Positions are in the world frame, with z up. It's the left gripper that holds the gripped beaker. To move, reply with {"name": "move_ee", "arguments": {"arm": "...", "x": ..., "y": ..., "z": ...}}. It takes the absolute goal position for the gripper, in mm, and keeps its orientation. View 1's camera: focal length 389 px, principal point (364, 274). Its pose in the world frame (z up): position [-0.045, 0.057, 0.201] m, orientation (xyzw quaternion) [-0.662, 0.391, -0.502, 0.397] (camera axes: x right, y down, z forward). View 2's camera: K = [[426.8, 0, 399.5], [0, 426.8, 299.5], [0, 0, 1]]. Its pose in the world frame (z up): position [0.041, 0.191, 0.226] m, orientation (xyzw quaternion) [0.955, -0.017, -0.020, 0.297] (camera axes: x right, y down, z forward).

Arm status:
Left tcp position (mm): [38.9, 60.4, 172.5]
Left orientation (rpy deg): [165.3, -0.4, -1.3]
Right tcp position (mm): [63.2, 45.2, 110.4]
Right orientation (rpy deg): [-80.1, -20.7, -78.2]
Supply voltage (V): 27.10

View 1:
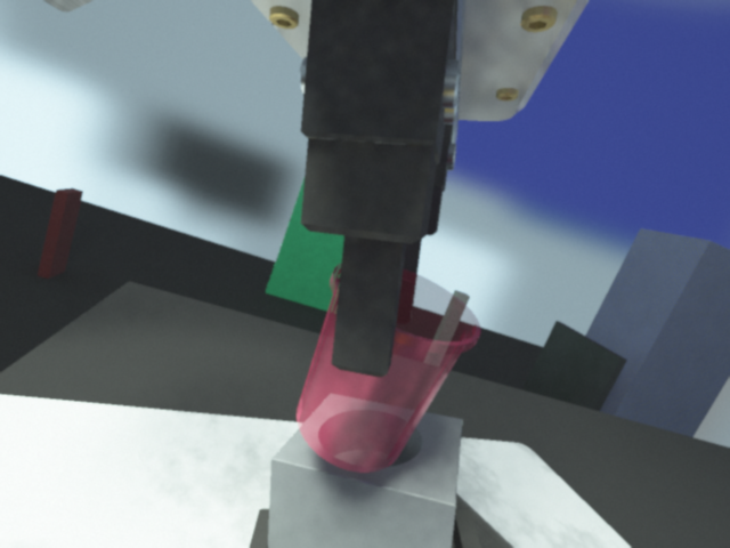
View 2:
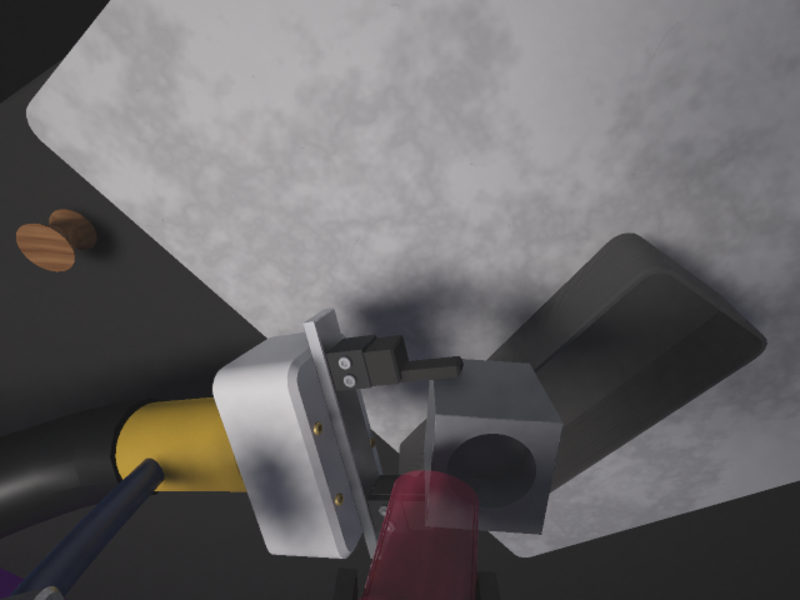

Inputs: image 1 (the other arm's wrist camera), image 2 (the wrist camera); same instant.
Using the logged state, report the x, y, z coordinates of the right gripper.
[63.2, 45.2, 110.4]

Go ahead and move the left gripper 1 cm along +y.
{"name": "move_ee", "arguments": {"arm": "left", "x": 38.9, "y": 70.4, "z": 172.5}}
